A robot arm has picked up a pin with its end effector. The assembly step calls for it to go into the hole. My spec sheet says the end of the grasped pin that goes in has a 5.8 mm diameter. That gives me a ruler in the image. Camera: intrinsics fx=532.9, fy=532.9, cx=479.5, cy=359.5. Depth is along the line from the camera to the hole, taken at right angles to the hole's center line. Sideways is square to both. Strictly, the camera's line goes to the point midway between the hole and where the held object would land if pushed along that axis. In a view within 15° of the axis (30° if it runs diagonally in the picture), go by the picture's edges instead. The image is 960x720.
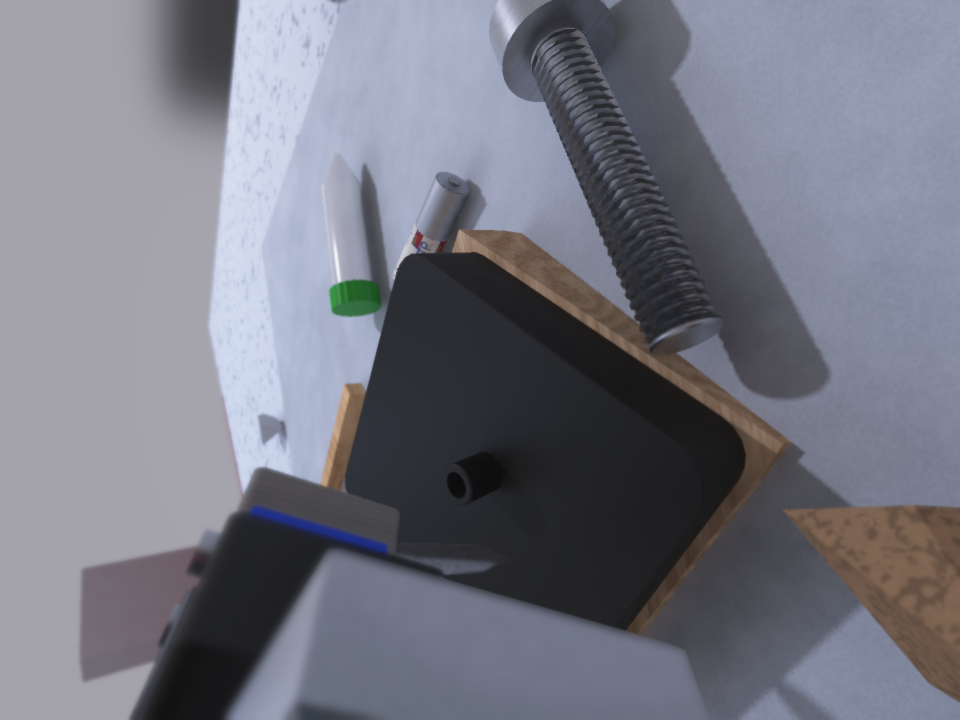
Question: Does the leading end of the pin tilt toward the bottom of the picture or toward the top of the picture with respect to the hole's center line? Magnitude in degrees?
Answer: Down, 23°
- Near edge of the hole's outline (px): (463, 480)

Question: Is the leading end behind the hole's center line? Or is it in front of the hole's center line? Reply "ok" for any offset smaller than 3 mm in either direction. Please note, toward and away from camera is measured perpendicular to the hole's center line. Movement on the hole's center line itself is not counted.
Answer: In front
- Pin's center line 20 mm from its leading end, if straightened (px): (439, 603)
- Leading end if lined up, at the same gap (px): (449, 488)
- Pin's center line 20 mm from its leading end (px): (431, 559)
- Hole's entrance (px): (456, 485)
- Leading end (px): (508, 559)
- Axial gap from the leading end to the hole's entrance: 2.3 mm
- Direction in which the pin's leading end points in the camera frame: [0.77, 0.22, 0.60]

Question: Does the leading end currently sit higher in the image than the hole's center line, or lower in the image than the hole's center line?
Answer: Lower
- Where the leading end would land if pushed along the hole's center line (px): (515, 554)
